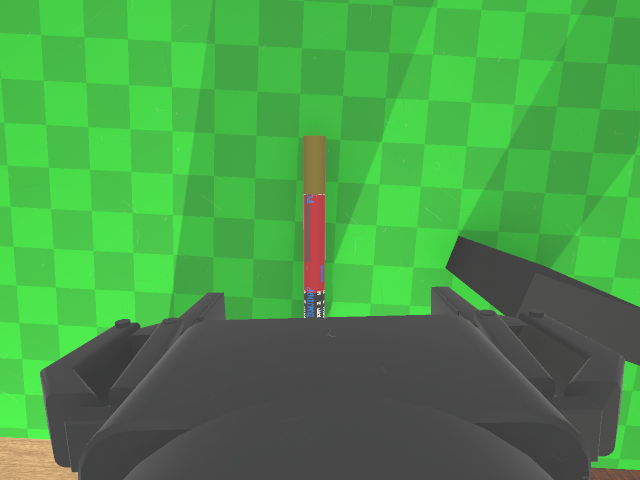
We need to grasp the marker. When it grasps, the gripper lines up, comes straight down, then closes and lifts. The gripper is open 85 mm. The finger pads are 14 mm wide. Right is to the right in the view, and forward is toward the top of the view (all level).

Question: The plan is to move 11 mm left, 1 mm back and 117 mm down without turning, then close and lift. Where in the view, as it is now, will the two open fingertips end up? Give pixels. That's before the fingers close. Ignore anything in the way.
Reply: (249, 254) and (371, 250)

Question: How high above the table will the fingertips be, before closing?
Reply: 21 mm

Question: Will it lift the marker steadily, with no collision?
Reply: No.

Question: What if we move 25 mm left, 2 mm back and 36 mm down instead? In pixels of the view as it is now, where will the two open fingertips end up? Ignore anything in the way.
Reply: (192, 289) and (361, 284)

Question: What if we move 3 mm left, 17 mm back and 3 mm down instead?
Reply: (221, 343) and (420, 338)

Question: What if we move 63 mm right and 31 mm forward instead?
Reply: (377, 234) and (591, 228)
